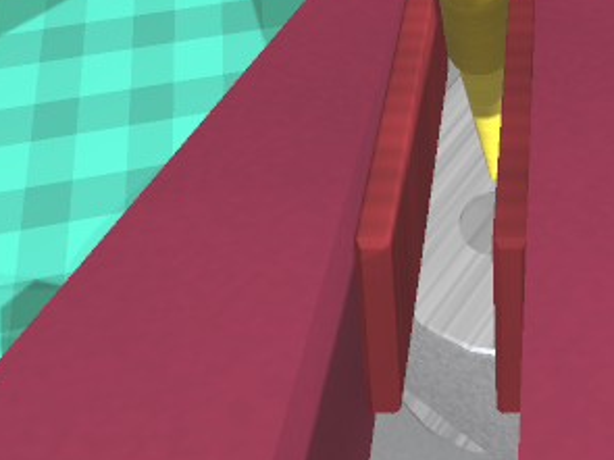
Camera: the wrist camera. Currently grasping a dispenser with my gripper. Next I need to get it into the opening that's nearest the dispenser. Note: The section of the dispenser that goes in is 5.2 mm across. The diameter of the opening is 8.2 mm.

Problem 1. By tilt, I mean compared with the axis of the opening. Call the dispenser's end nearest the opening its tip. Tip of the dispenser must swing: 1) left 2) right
1
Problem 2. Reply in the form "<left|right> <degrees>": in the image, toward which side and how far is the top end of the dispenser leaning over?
left 3
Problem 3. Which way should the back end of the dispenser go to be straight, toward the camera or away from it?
Away from the camera, by 8°.
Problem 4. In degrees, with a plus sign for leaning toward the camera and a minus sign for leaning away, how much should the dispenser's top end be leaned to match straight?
-8°
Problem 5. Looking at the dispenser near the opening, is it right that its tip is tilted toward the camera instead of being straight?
No
